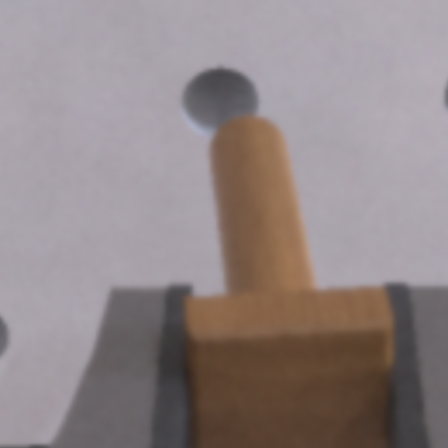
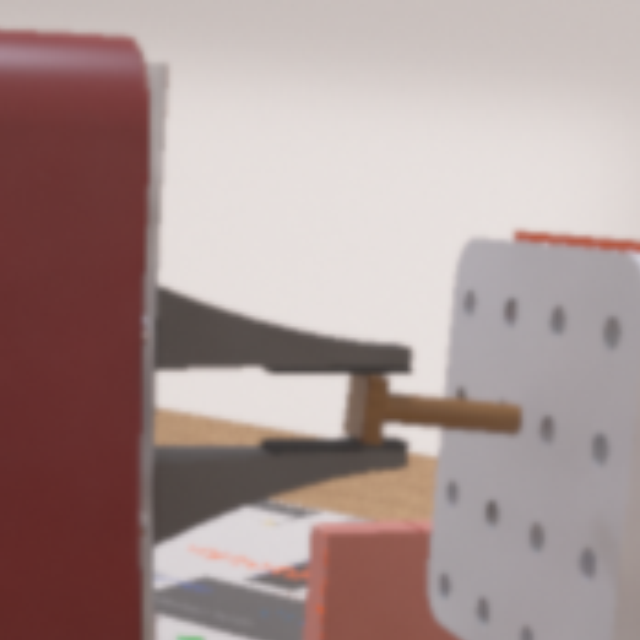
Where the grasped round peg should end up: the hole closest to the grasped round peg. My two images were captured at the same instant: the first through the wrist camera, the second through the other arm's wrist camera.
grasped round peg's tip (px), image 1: (248, 151)
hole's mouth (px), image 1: (220, 103)
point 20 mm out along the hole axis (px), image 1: (223, 225)
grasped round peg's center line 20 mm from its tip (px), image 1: (270, 282)
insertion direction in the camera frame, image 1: [-0.04, -0.33, 0.94]
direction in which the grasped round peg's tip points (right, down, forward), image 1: [-0.09, -0.31, 0.95]
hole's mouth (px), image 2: (547, 431)
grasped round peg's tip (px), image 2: (516, 419)
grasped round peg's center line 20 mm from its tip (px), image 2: (427, 411)
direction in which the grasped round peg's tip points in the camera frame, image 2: [0.87, 0.08, 0.49]
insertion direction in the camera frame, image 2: [0.87, 0.03, 0.50]
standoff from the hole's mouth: 7.8 mm
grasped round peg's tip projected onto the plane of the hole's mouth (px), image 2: (549, 420)
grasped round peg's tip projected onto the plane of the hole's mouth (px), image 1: (245, 107)
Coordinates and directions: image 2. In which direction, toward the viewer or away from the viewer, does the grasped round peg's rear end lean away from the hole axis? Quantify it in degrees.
0.4 degrees away
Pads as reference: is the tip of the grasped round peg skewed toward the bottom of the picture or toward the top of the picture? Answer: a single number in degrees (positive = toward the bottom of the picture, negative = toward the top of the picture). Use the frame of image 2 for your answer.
5.6
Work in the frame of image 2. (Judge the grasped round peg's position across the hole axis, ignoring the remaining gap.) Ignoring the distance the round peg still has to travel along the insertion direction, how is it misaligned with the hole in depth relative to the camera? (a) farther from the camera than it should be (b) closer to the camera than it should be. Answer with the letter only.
b
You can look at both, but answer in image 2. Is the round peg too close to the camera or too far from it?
Too close
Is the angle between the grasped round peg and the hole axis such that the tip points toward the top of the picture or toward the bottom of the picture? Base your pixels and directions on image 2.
down
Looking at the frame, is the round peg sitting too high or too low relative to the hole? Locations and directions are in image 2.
Too high
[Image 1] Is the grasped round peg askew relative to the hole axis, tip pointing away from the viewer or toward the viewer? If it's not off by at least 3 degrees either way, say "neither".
neither
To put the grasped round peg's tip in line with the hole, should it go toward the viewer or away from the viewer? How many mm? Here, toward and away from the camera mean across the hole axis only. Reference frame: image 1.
0.5 mm toward
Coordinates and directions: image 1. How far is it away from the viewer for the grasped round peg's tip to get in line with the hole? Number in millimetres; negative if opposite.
-0.5
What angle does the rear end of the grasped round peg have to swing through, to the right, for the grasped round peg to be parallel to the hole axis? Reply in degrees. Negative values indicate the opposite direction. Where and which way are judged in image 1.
-3.0
